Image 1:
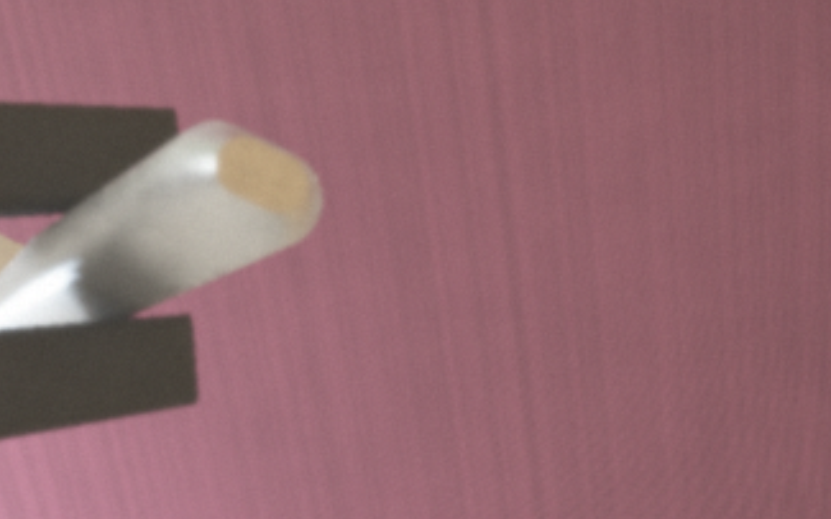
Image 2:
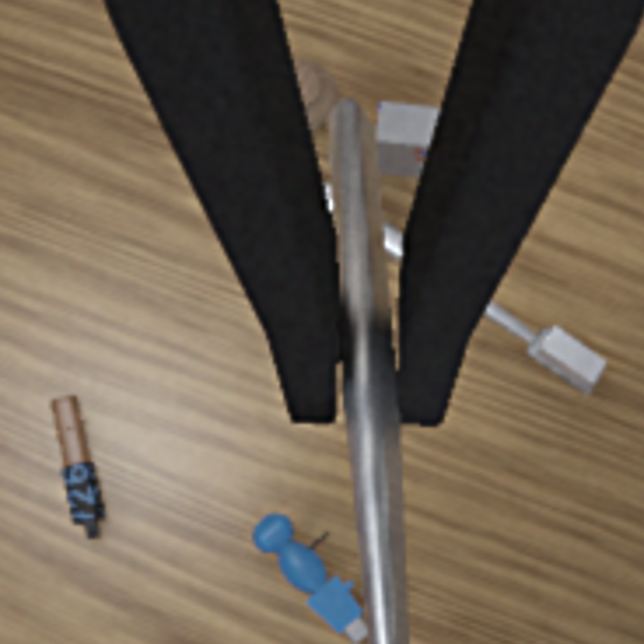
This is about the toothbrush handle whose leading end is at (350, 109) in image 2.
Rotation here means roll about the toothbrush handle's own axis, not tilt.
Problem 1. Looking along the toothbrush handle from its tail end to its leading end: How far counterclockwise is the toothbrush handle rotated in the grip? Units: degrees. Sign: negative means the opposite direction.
30

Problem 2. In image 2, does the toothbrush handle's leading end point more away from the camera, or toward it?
Away
